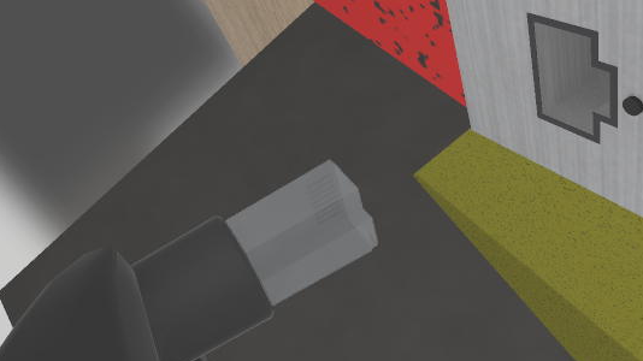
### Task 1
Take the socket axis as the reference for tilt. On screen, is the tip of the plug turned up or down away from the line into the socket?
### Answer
down

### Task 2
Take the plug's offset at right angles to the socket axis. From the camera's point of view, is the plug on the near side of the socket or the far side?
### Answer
The far side.
